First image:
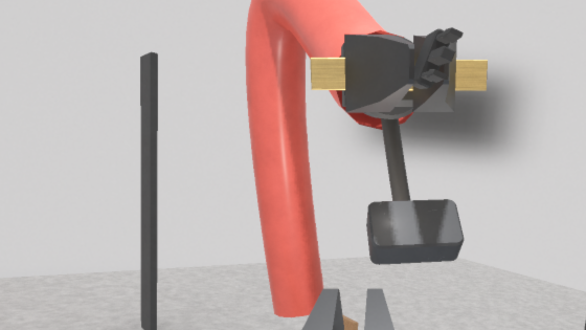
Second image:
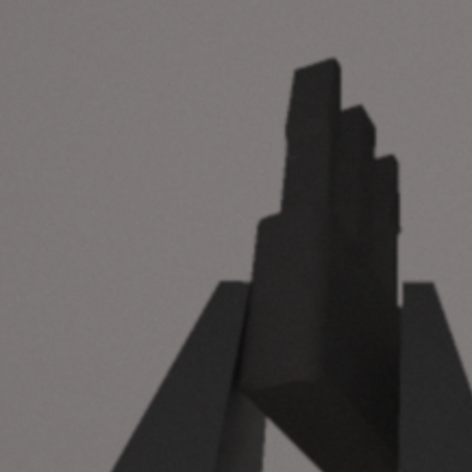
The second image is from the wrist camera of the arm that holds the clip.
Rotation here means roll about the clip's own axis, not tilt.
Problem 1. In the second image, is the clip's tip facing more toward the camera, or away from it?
Away
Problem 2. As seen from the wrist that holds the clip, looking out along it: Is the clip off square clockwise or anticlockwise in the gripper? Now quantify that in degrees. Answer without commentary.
Anticlockwise, 22 degrees
